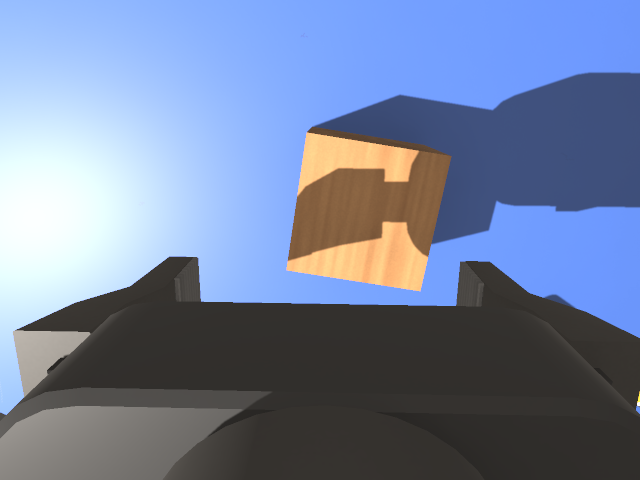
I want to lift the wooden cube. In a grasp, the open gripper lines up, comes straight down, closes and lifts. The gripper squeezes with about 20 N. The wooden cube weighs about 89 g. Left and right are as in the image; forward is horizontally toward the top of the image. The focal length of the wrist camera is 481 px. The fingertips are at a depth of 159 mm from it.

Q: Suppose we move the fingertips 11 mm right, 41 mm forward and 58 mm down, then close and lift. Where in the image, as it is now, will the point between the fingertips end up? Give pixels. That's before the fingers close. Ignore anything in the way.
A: (355, 146)

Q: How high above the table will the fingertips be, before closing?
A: 22 mm

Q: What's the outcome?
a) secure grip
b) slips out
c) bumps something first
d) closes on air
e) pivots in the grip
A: a

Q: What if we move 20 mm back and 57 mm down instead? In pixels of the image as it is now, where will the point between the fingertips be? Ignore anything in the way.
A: (328, 281)

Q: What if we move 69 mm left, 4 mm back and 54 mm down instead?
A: (173, 248)
